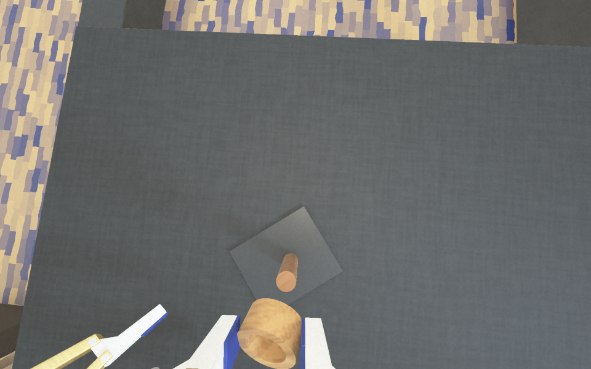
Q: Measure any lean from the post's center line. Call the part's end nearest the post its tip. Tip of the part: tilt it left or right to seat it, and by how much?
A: Left by 8°

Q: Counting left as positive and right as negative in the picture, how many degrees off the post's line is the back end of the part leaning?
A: 8°

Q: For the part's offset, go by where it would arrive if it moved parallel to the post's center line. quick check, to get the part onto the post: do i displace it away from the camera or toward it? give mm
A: toward the camera, 9 mm

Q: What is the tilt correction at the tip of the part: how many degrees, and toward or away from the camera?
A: 33° away from the camera

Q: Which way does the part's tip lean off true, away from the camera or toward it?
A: Toward
